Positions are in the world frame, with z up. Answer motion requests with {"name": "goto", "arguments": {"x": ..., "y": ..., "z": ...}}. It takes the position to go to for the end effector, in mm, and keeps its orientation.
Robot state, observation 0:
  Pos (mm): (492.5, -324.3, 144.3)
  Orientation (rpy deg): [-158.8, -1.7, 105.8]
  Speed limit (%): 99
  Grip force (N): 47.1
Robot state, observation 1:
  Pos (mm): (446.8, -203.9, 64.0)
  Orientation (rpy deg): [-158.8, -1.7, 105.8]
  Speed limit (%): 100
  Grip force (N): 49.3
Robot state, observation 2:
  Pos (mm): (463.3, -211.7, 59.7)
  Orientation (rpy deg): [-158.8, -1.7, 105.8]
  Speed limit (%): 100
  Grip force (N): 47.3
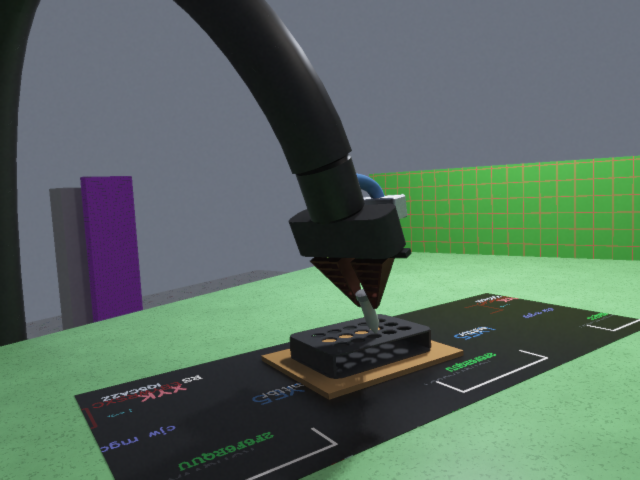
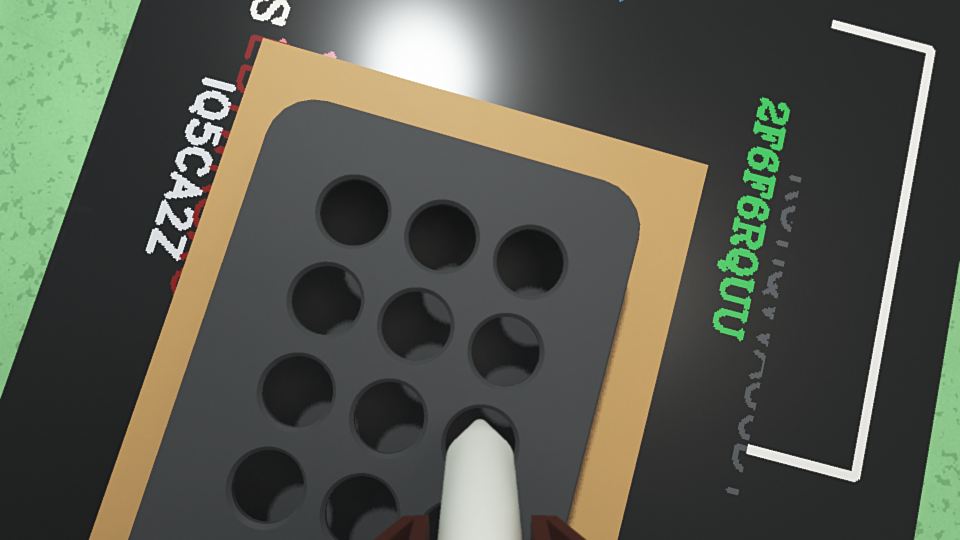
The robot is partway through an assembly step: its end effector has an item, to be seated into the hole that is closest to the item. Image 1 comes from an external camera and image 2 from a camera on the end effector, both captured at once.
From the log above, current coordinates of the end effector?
(463.3, -211.7, 59.7)
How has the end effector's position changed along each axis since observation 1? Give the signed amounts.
(16.5, -7.8, -4.3)
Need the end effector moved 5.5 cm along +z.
{"name": "goto", "arguments": {"x": 463.3, "y": -211.7, "z": 114.7}}
